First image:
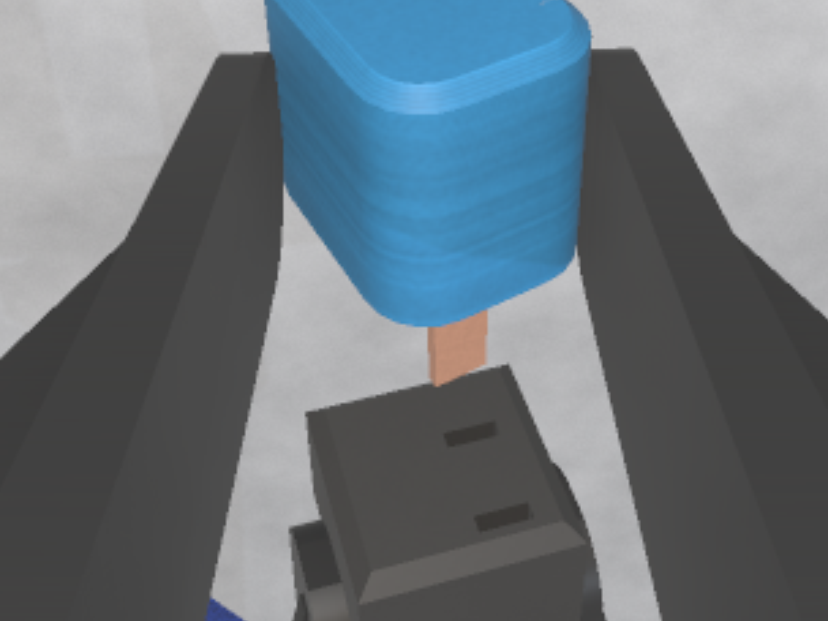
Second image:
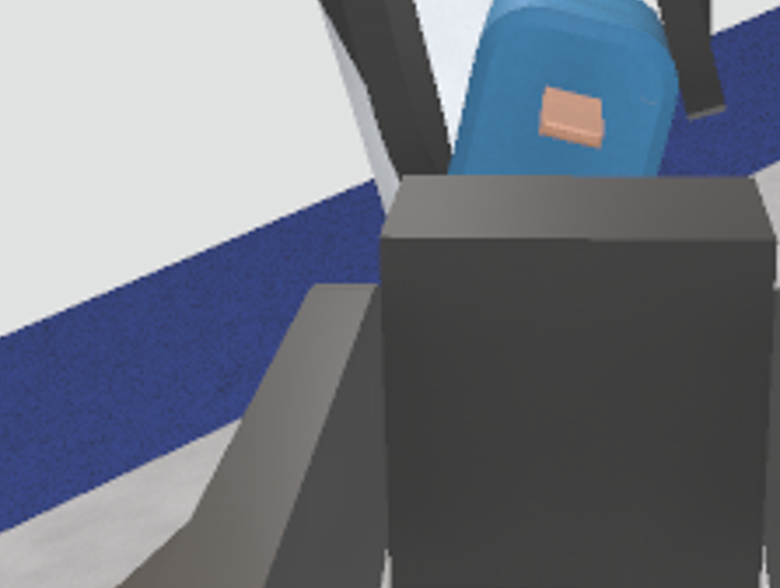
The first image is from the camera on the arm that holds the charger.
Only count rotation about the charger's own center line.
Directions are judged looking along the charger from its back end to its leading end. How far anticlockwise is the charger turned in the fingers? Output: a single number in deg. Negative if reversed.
29
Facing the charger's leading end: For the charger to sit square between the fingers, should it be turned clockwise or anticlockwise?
Anticlockwise
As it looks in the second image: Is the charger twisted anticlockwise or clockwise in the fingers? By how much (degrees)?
29 degrees clockwise
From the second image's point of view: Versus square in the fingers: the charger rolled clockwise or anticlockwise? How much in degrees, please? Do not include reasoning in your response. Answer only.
29 degrees clockwise
